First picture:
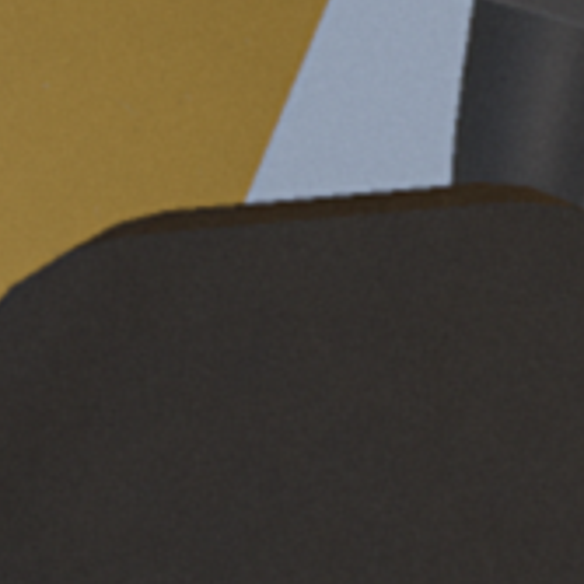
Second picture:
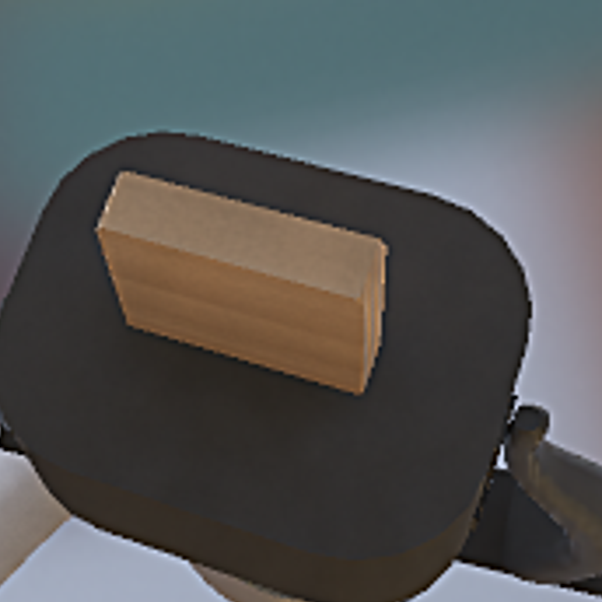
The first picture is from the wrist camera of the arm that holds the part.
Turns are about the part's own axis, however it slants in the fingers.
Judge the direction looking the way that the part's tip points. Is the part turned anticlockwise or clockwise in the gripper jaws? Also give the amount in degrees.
Anticlockwise, 5°
